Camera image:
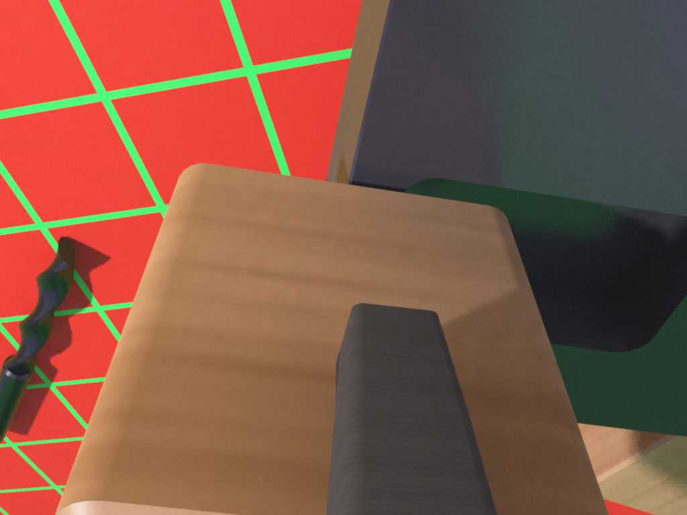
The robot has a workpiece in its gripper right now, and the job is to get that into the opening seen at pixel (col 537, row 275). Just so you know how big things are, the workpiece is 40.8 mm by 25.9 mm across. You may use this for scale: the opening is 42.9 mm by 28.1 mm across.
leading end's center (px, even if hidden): (333, 267)
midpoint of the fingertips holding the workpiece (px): (343, 453)
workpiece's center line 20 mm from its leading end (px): (331, 376)
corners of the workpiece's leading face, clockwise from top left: (186, 162), (506, 210), (455, 354), (177, 318)
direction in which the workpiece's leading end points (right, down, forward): [0.00, -0.58, 0.82]
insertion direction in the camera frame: [0.03, -0.72, 0.70]
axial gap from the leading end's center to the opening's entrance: 3.6 mm
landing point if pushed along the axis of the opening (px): (334, 248)
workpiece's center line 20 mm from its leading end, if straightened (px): (325, 398)

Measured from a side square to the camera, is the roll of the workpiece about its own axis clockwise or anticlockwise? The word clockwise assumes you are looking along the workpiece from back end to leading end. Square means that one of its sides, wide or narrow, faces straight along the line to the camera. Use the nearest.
clockwise

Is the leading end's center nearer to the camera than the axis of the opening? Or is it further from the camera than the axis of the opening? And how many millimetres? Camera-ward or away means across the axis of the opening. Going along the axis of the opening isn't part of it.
8.2 mm nearer

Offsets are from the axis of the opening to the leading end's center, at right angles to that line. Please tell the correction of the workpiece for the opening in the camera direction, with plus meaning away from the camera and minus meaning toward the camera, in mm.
+8.2 mm

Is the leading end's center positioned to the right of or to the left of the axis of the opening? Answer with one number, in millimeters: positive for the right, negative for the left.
-26.7

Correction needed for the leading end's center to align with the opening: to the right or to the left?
right

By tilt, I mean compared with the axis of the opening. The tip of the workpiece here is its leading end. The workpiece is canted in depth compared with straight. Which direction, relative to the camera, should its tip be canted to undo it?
Toward the camera

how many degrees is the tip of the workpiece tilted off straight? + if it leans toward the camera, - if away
-10°
